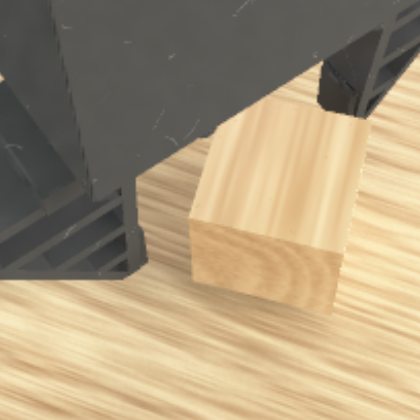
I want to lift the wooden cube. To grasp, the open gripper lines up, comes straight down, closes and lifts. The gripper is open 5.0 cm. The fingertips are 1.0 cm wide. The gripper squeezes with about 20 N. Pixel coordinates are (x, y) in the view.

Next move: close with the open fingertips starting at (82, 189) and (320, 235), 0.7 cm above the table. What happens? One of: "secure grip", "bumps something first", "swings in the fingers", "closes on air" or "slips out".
bumps something first
